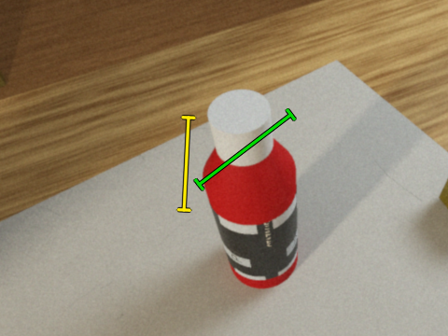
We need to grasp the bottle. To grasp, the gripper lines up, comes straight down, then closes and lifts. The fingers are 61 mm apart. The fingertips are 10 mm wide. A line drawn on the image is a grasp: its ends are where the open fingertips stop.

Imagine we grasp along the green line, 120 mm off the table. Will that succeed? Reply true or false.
true
